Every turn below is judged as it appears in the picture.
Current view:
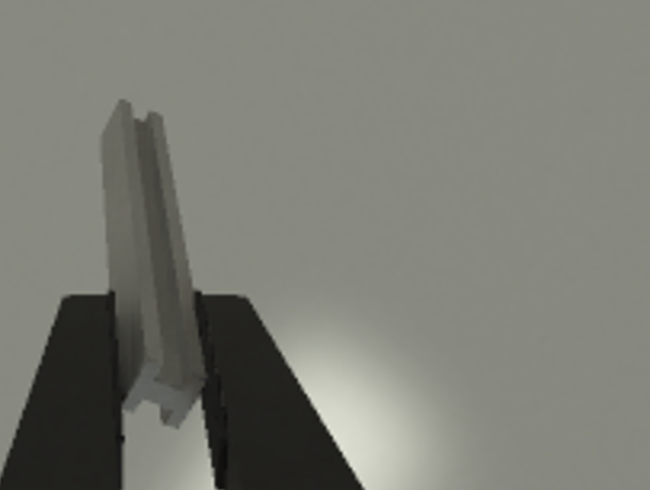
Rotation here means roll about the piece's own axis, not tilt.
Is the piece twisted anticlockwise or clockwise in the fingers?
clockwise
